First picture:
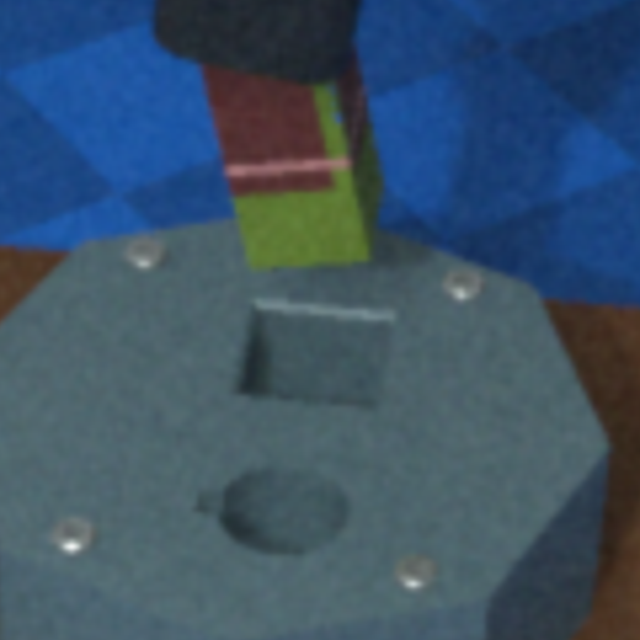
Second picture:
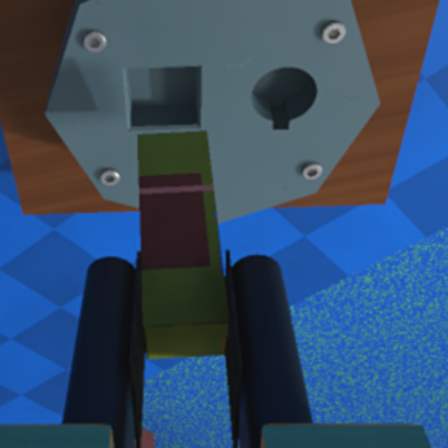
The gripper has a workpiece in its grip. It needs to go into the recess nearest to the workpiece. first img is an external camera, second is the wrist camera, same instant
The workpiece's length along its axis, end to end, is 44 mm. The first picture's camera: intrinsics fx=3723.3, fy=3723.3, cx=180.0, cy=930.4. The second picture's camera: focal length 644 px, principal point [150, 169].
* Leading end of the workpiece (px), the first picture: [318, 227]
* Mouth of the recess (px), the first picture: [315, 353]
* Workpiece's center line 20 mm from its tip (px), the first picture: [288, 96]
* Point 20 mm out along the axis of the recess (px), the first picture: [319, 228]
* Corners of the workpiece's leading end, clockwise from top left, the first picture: [267, 192], [385, 184], [370, 263], [250, 271]
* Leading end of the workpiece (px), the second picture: [172, 153]
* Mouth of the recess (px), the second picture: [163, 99]
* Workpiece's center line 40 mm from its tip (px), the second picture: [184, 320]
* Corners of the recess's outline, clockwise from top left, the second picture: [125, 70], [198, 68], [198, 126], [130, 128]
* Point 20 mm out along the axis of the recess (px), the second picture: [164, 149]
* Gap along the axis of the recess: 22 mm
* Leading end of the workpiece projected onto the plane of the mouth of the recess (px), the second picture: [170, 99]
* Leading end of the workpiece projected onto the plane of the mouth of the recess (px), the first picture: [313, 362]

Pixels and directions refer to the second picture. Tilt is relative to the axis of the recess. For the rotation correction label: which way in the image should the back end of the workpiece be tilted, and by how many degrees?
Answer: Left, 2°

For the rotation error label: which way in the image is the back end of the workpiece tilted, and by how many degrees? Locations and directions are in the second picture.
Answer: Right, 2°

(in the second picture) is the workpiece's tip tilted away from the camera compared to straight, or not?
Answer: no

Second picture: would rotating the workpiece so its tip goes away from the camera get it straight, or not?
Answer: yes

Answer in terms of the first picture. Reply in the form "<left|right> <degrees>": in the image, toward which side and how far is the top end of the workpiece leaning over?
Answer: left 12

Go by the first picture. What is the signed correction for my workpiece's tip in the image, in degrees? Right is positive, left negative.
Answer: -12°
